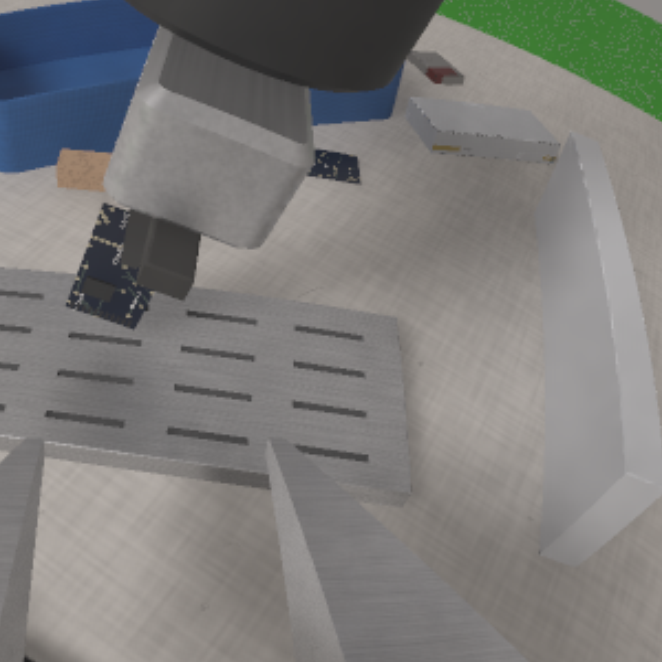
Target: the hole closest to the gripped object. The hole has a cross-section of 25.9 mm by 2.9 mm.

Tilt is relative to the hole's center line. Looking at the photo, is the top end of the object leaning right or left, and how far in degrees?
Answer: Right, 18°
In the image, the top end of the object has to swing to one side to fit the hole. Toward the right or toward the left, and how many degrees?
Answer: Toward the left, 18°
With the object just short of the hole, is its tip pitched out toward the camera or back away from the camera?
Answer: Back away from the camera
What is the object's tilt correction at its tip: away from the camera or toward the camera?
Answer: The tip needs 4° toward the camera.
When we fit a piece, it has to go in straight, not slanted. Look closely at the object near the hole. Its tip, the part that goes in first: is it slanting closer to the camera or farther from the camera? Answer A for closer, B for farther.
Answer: B
